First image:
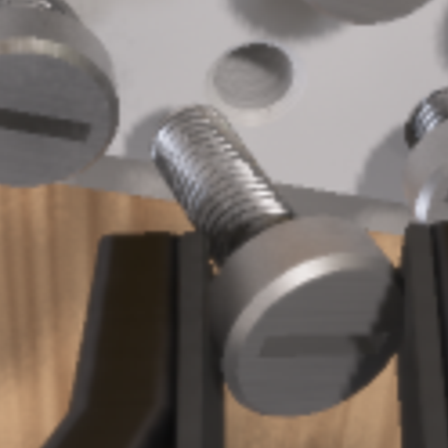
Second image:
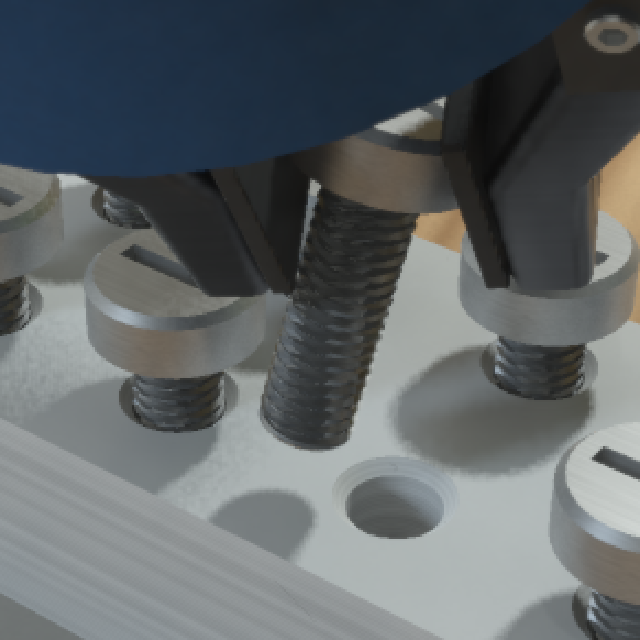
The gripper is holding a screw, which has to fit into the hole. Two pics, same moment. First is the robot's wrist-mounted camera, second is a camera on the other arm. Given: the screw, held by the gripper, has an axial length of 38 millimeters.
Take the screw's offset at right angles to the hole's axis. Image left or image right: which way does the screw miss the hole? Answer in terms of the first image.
Image left
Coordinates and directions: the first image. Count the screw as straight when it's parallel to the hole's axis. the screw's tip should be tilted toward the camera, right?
yes
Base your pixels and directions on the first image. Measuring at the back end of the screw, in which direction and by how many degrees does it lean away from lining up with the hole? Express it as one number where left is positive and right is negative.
-12.5°
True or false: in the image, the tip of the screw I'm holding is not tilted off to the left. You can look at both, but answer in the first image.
False
